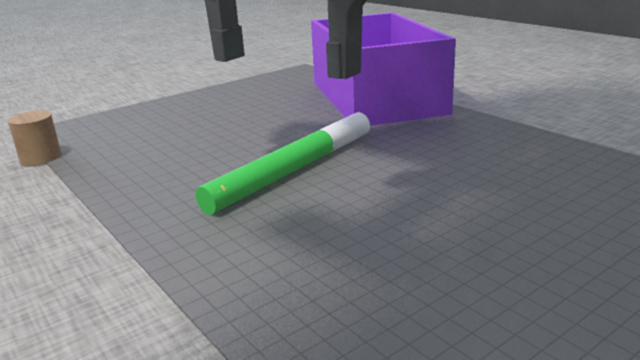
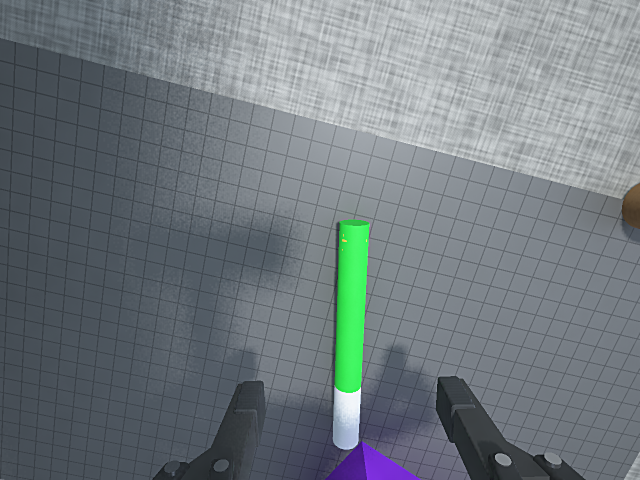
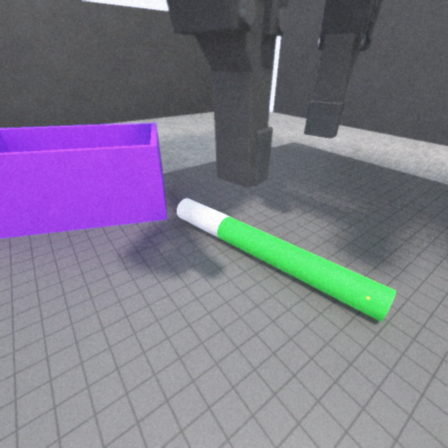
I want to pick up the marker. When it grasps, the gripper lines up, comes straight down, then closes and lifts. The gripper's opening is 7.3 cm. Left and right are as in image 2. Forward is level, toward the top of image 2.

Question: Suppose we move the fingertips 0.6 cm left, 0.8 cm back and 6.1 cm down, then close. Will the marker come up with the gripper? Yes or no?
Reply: Yes

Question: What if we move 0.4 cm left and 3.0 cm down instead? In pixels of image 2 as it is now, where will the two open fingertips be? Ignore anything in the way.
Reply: [266, 358] and [410, 354]

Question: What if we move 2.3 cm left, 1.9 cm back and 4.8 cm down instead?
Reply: [237, 369] and [366, 366]

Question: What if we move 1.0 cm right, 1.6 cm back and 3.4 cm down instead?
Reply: [294, 380] and [433, 377]

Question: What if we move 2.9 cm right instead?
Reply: [332, 397] and [504, 393]
